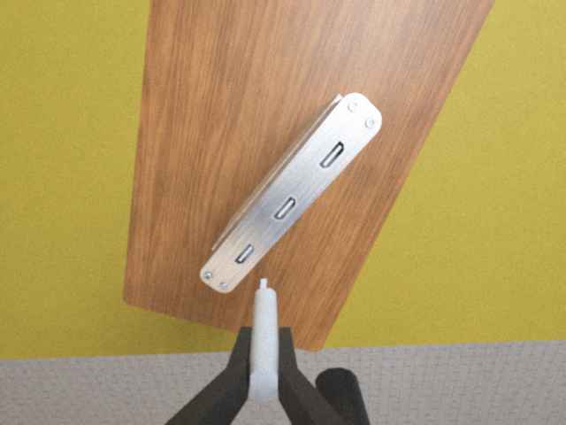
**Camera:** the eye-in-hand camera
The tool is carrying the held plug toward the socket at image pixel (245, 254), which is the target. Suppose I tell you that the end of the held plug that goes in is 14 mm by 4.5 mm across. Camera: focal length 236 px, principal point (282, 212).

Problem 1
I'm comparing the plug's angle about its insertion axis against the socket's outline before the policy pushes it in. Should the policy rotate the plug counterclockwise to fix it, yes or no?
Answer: No.

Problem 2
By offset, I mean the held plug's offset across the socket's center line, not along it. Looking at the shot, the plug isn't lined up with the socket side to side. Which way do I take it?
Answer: Left

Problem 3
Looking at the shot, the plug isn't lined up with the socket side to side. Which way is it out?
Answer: Right

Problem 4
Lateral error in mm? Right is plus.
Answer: 15 mm

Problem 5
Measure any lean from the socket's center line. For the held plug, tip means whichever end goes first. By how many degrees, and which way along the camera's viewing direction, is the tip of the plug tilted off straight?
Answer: 3.2° toward the camera

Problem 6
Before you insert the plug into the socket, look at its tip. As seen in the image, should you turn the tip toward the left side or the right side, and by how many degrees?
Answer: The right side, 5.6 degrees

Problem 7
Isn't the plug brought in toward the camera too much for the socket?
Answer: No

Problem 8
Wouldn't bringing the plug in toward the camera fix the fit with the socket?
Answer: Yes

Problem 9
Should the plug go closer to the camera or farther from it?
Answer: Closer
